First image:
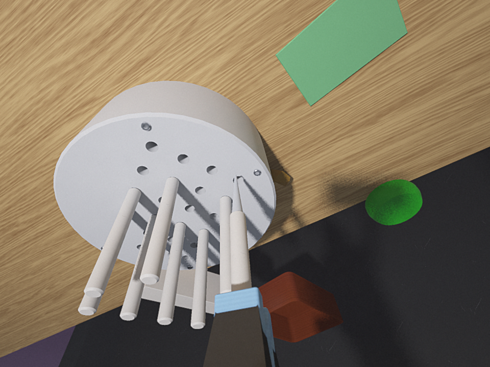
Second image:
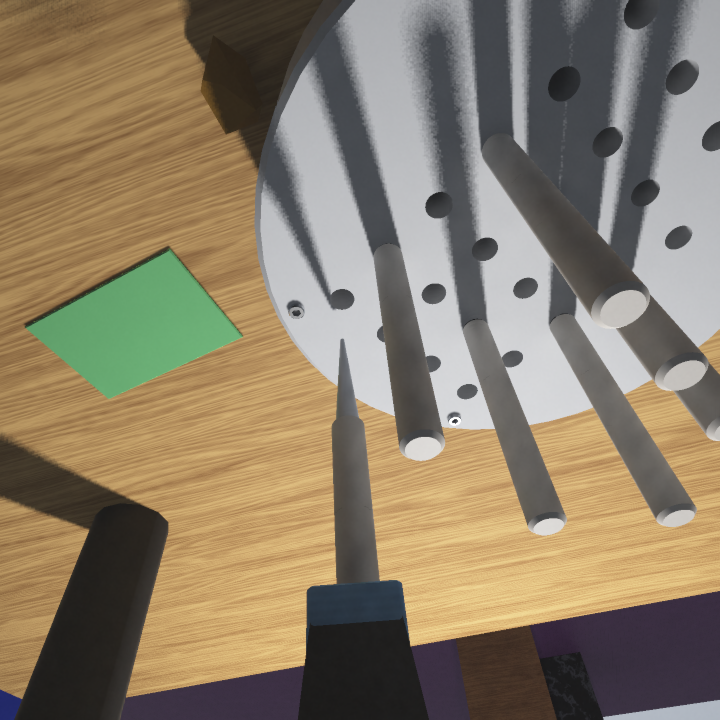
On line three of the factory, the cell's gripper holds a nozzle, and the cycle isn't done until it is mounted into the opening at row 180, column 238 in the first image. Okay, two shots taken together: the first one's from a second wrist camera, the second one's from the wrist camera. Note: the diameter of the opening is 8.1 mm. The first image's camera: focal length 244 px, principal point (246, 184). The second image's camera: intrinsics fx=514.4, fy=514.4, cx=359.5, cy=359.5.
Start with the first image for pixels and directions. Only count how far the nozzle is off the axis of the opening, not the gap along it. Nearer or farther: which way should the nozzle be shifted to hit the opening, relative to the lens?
Farther

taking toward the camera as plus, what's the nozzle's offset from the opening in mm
+10.8 mm

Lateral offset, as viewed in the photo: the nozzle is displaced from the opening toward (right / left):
Left

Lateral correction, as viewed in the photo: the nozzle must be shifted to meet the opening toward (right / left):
Right

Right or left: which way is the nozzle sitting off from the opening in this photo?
left
